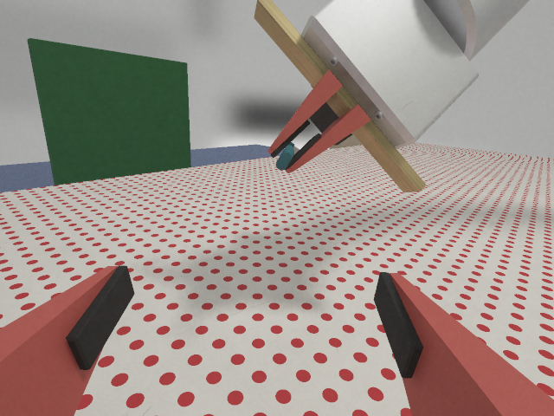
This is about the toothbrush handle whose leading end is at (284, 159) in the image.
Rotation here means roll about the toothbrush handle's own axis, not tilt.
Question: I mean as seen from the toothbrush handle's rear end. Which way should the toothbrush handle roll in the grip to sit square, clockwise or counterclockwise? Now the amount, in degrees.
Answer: Counterclockwise, 15°
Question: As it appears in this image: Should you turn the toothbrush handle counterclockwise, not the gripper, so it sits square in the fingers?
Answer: No
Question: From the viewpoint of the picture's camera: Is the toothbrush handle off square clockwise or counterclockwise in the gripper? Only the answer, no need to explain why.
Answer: Counterclockwise
